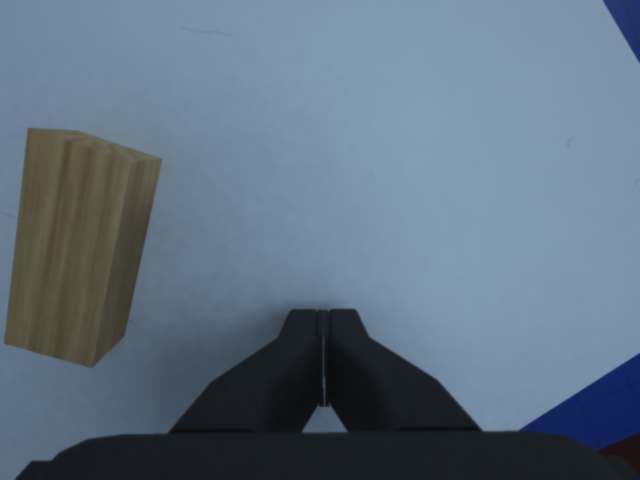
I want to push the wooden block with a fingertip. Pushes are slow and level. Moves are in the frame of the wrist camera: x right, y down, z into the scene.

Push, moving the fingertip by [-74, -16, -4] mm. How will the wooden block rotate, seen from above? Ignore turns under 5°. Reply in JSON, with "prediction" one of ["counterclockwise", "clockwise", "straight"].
{"prediction": "clockwise"}
